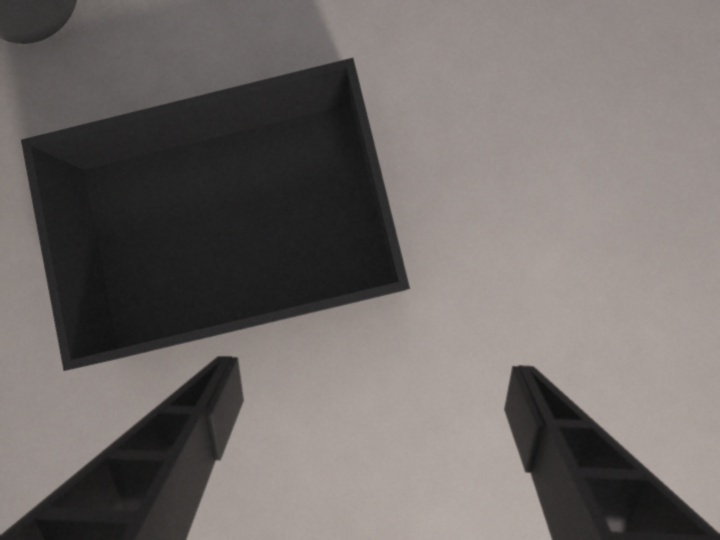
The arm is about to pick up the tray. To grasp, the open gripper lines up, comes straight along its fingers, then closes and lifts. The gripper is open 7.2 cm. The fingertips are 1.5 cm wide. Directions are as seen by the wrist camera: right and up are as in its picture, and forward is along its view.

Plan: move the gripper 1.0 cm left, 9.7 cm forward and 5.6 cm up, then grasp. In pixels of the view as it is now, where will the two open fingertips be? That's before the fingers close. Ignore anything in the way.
(273, 216) and (422, 219)

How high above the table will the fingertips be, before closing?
1.9 cm

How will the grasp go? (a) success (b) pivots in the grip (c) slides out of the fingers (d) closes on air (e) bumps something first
a

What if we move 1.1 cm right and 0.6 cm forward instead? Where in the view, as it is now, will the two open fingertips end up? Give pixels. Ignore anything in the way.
(285, 373) and (539, 381)

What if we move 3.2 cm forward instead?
(265, 356) and (476, 363)

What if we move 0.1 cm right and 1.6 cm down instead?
(243, 436) and (509, 446)

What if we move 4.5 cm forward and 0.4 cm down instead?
(272, 360) and (467, 366)

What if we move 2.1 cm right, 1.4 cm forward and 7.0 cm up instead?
(322, 138) and (562, 142)

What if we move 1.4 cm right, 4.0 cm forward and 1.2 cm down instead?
(308, 384) and (509, 390)
